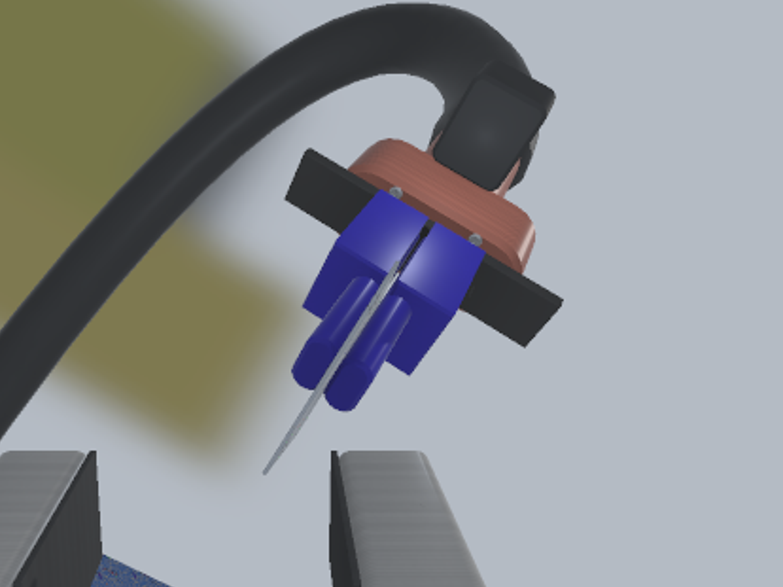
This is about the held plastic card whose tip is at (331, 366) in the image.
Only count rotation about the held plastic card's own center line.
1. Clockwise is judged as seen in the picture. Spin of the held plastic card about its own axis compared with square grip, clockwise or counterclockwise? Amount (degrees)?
0°
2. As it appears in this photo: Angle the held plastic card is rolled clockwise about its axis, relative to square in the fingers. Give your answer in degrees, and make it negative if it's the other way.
0
